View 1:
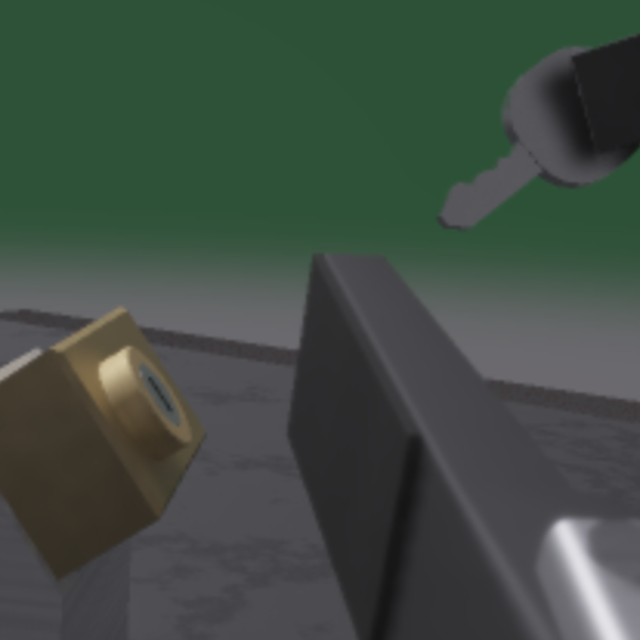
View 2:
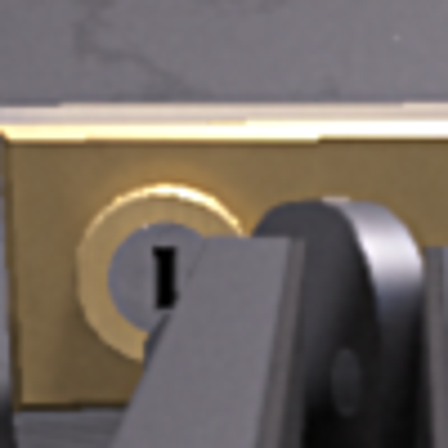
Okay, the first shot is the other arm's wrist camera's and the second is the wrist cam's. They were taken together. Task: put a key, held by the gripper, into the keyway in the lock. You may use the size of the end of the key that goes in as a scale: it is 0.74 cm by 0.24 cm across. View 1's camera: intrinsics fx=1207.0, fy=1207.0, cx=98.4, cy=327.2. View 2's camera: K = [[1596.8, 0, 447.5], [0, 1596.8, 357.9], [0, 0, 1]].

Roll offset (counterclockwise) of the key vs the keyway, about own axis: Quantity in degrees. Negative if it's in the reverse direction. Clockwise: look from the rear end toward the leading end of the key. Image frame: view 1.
-3
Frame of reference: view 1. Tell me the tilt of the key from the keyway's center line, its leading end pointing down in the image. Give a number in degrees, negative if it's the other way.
6
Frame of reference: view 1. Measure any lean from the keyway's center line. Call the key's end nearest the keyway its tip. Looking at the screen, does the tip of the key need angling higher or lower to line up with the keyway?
Higher
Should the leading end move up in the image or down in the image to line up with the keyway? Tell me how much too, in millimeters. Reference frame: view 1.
up, 0.6 mm
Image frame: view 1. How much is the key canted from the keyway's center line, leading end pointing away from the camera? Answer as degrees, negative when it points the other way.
-21
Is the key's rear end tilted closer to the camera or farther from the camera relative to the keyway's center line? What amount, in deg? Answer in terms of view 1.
farther, 21°
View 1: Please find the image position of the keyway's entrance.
(160, 394)
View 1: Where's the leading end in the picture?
(442, 222)
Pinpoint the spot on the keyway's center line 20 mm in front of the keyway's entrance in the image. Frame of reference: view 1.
(252, 336)
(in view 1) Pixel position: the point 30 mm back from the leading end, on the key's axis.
(571, 120)
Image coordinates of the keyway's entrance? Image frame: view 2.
(165, 279)
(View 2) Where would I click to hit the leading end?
(157, 355)
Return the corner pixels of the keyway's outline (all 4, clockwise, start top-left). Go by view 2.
(153, 246), (176, 246), (178, 311), (155, 312)
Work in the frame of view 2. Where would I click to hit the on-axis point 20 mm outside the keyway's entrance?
(163, 297)
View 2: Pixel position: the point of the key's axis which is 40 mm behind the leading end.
(389, 384)
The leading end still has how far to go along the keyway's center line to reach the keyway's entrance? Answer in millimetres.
58.3 mm
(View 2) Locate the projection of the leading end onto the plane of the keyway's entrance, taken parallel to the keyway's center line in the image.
(166, 284)
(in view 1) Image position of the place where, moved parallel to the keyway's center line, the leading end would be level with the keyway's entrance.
(161, 397)
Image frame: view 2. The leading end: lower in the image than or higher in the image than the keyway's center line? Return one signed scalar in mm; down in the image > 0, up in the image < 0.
0.6
